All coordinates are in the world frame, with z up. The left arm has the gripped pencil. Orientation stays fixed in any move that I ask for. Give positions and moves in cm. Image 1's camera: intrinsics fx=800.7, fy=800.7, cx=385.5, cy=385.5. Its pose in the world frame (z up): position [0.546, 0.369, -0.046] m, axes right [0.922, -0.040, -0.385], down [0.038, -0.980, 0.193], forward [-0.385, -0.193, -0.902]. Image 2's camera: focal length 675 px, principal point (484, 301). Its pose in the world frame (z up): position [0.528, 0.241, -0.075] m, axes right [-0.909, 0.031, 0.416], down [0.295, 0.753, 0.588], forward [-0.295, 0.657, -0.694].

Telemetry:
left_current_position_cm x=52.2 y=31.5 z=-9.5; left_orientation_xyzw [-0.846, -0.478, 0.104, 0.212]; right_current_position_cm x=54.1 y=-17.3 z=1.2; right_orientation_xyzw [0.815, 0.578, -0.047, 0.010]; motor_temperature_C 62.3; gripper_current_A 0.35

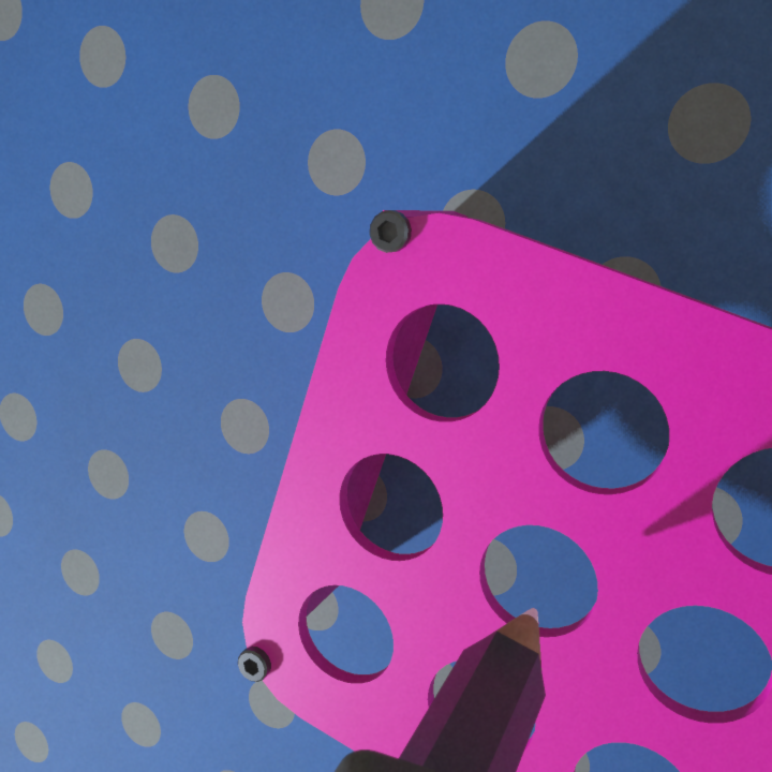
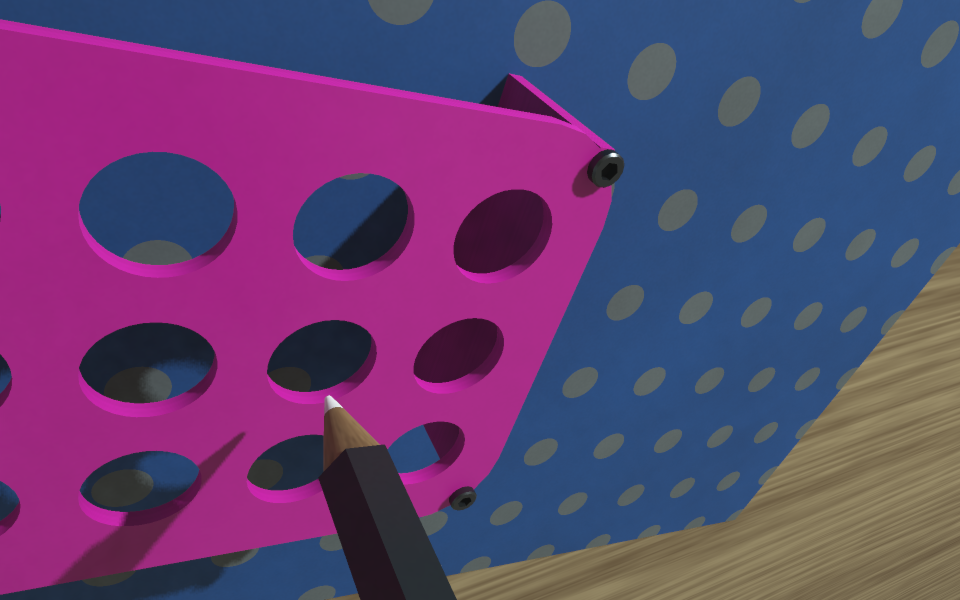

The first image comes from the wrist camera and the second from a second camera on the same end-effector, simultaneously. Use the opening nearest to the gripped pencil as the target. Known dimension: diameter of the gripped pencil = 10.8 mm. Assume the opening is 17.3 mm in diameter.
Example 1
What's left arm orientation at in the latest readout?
[-0.846, -0.478, 0.104, 0.212]
